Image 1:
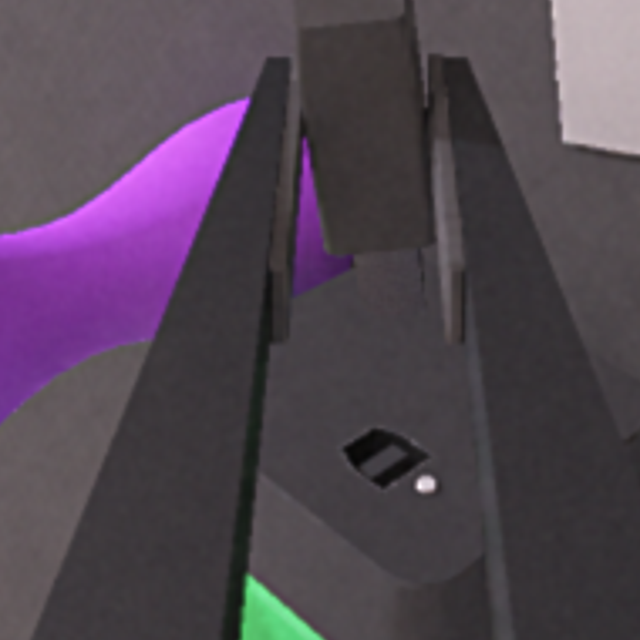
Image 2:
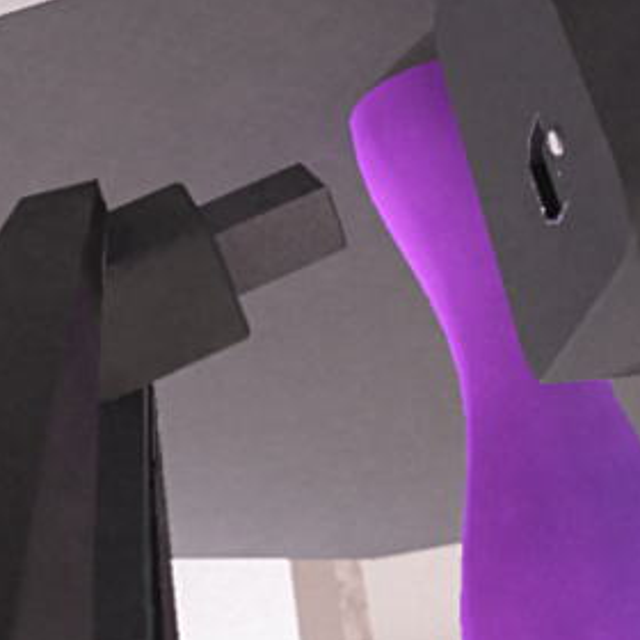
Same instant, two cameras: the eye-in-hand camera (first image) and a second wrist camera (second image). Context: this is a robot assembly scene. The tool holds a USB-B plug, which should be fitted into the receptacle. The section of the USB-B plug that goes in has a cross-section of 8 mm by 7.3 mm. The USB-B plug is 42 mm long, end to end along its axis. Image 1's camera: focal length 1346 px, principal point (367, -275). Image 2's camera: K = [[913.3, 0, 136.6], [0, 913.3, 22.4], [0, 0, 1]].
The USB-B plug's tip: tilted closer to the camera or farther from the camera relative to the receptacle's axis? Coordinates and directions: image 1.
Farther
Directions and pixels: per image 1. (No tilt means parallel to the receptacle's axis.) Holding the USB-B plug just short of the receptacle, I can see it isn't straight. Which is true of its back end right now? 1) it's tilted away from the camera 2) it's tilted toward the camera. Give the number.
2
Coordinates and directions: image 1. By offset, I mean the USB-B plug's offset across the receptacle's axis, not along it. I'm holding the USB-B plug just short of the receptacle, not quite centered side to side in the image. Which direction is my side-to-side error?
Leftward.
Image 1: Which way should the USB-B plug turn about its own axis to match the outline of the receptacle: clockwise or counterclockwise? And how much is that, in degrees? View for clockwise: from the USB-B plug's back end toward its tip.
Clockwise, 43°
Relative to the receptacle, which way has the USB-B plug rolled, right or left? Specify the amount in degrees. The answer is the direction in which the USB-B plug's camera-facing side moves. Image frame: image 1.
Right, 43°
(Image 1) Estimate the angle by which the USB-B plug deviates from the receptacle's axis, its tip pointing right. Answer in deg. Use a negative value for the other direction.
11
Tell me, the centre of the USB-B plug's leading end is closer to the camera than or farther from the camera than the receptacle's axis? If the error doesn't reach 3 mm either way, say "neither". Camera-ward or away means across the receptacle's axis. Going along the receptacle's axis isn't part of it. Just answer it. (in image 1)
neither
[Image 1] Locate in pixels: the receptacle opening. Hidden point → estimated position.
(382, 455)
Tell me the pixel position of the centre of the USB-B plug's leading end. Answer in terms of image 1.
(393, 289)
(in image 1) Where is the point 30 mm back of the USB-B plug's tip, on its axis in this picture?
(362, 79)
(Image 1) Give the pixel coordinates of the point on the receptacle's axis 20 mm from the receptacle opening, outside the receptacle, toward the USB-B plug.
(398, 299)
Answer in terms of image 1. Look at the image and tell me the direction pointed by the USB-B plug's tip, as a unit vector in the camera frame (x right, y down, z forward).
[0.12, 0.92, 0.38]
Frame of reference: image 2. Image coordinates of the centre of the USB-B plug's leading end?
(325, 205)
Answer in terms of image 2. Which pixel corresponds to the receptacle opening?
(544, 174)
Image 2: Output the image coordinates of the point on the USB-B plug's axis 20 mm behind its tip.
(140, 286)
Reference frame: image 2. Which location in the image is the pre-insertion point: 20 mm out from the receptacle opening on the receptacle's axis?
(334, 199)
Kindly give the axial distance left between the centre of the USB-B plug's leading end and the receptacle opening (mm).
20.9 mm
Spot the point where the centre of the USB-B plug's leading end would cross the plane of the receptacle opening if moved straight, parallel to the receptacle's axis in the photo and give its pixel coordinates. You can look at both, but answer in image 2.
(543, 179)
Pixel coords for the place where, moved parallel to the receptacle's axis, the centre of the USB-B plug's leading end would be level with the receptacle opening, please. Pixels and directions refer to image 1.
(376, 451)
